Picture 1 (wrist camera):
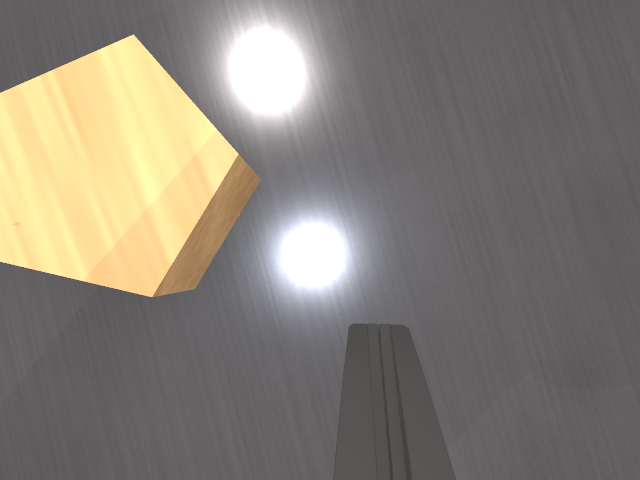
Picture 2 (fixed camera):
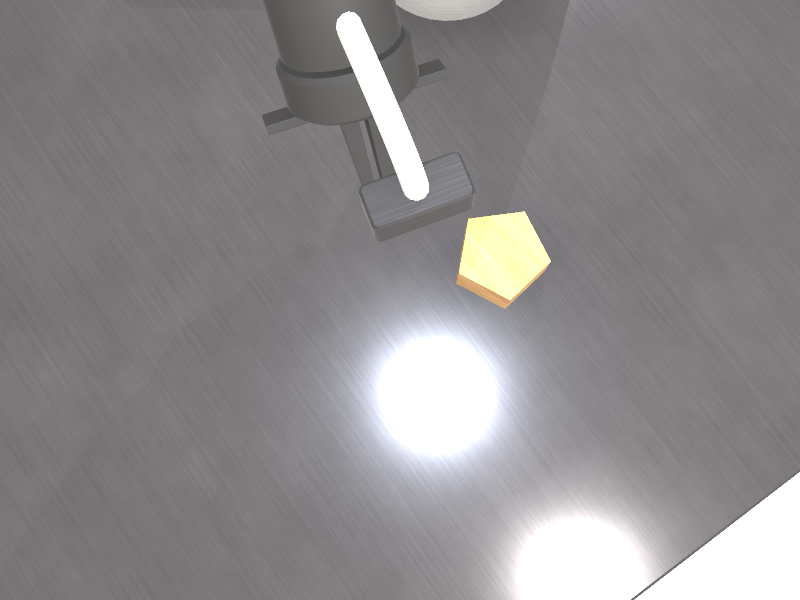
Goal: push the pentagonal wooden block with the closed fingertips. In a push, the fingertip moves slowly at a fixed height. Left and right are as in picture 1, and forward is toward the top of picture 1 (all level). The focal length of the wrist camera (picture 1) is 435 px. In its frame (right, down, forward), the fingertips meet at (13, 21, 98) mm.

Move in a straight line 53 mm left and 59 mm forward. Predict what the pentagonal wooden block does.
It slides, and turns counterclockwise by about 45° (seen from above).

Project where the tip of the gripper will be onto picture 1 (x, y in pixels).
(152, 80)

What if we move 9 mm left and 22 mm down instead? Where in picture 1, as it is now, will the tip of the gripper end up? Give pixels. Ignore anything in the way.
(337, 318)

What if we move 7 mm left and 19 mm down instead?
(344, 319)
